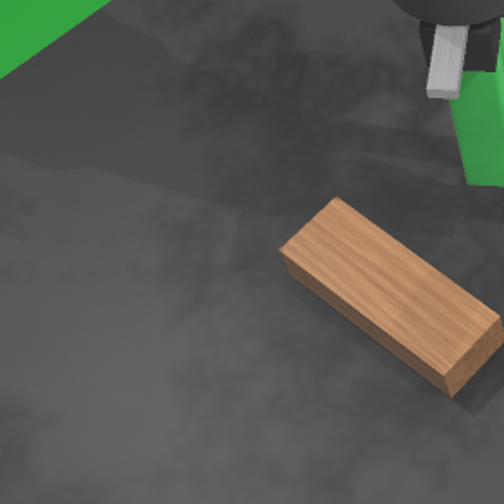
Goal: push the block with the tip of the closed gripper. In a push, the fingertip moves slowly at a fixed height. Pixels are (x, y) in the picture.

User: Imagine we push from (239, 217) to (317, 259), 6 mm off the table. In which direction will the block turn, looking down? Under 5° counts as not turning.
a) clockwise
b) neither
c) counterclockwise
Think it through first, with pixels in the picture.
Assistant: In the picture, it goes mostly right.
The center of mass is at (392, 295). Projected to the push's height, it's at (395, 302).
The push's line passes through the center of mass.
Pushing right, through the center of mass, slides it with almost no turn.
Answer: b
